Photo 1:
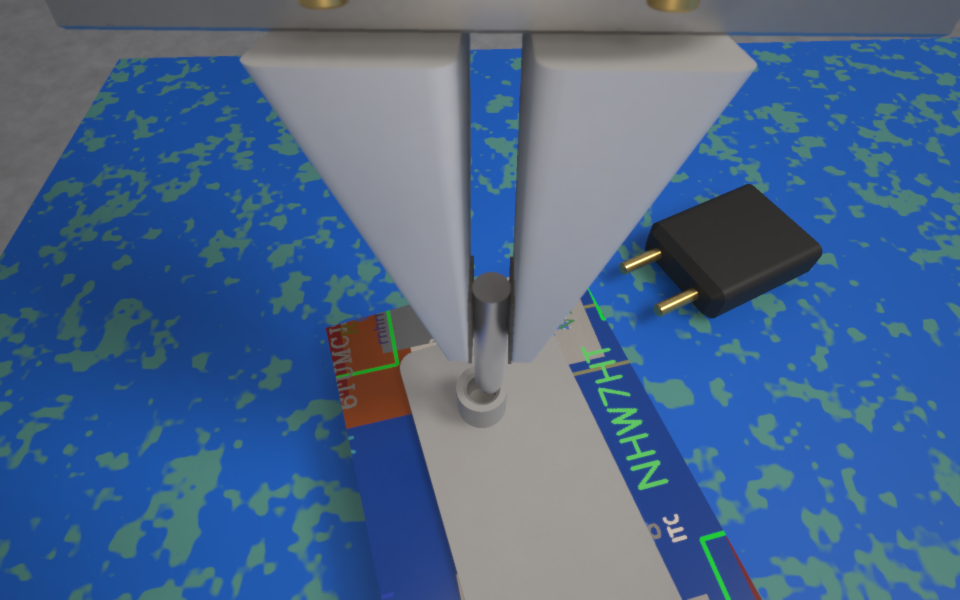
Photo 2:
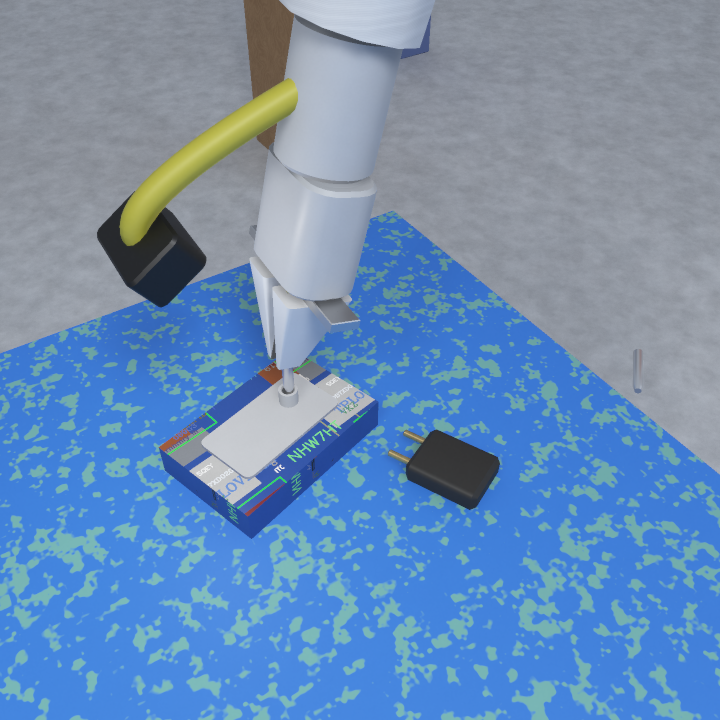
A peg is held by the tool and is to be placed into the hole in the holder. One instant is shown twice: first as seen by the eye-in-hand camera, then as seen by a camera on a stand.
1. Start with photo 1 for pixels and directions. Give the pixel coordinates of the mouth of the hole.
[481, 387]

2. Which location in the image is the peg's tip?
[489, 384]

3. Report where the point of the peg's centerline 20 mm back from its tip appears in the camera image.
[490, 342]

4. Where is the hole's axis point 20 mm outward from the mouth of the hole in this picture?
[481, 345]

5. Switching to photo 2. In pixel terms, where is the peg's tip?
[289, 389]

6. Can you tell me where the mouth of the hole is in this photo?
[287, 389]

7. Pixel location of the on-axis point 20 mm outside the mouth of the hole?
[285, 365]

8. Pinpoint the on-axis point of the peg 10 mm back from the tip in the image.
[288, 377]

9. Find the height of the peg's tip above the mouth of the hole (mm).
1.6

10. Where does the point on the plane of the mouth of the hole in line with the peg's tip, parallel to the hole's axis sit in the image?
[289, 391]

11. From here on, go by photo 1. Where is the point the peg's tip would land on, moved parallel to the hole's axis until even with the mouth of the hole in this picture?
[489, 387]

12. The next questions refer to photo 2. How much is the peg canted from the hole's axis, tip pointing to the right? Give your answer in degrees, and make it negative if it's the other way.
0

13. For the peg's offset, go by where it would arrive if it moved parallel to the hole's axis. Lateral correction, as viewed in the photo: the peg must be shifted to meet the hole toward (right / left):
Left

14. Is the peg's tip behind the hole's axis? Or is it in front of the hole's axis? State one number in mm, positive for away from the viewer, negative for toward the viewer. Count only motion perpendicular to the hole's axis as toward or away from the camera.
-1.7

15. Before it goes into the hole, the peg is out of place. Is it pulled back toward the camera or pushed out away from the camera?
Pulled back

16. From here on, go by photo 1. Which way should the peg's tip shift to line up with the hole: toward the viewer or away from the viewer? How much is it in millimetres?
0.0 mm
